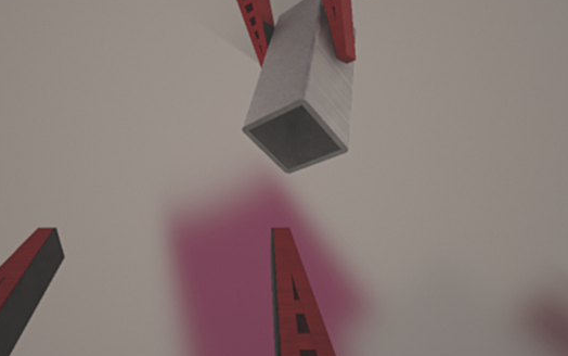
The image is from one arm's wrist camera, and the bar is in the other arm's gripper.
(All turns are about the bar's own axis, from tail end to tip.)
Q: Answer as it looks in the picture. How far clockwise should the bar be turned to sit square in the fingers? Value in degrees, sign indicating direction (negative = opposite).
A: +4
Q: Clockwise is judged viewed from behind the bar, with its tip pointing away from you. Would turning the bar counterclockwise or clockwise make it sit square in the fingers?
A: counterclockwise
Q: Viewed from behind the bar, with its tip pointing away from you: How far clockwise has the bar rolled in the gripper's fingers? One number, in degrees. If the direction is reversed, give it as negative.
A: +4
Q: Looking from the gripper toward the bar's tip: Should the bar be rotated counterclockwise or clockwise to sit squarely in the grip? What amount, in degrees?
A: counterclockwise, 4°
